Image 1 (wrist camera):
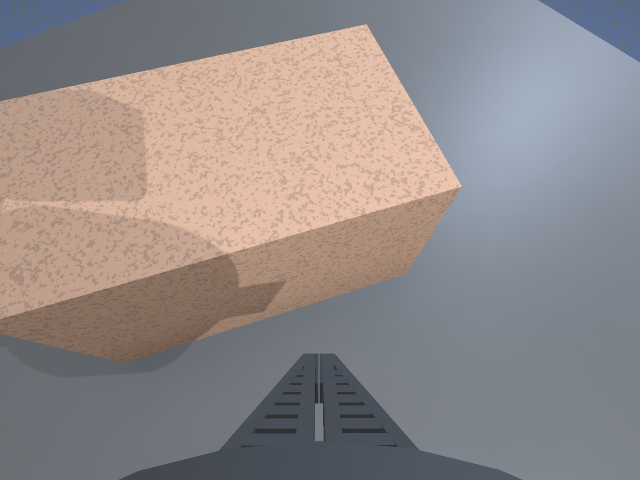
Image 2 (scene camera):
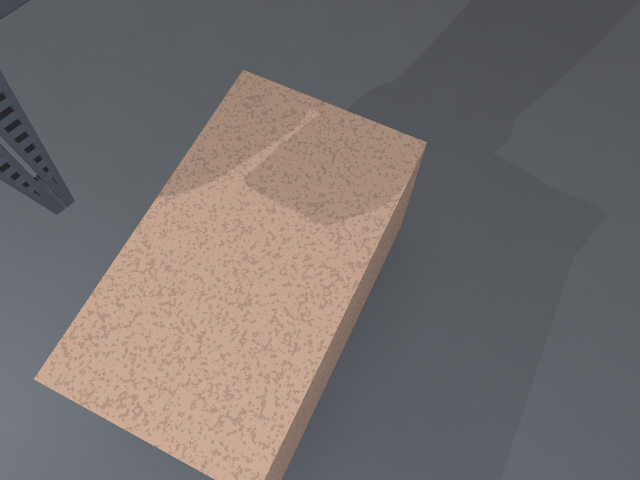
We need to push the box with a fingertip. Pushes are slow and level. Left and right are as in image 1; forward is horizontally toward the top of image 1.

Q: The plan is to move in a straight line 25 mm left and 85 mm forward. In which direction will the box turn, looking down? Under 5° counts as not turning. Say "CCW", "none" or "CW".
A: CCW

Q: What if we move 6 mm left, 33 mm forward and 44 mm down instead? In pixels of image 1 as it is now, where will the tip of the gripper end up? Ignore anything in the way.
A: (306, 298)

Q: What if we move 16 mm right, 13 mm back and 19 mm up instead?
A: (382, 408)

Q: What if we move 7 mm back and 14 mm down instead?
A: (318, 390)
